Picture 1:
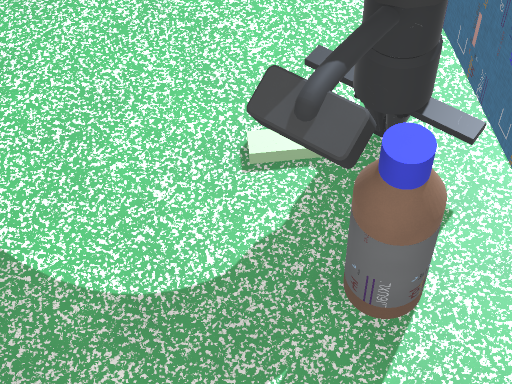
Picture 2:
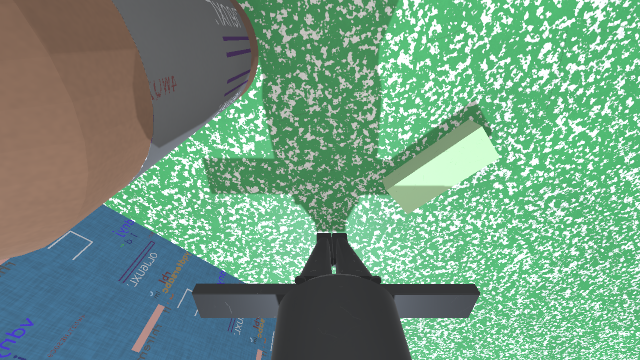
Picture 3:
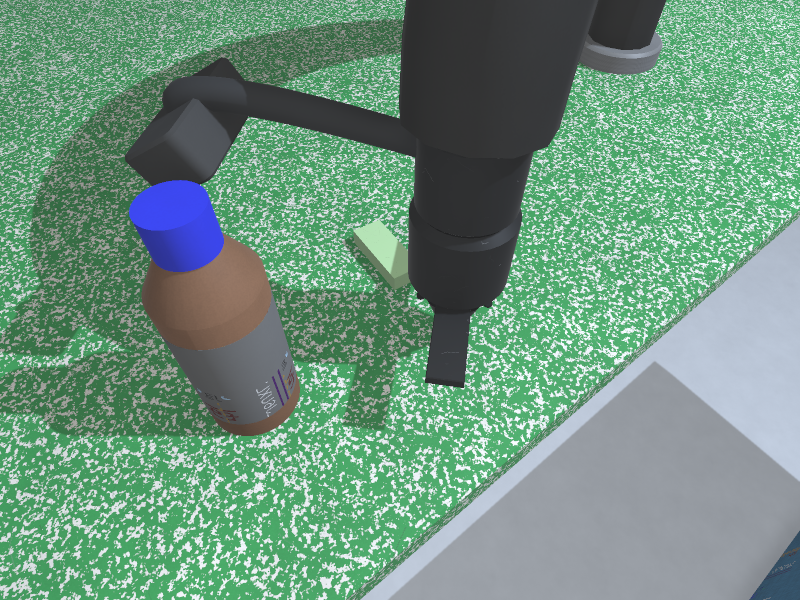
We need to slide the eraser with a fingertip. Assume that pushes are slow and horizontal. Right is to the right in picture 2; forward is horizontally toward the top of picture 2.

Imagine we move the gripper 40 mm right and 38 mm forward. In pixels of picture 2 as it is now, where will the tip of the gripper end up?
[403, 186]

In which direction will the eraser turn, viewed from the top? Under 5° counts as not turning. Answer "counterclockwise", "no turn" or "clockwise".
no turn
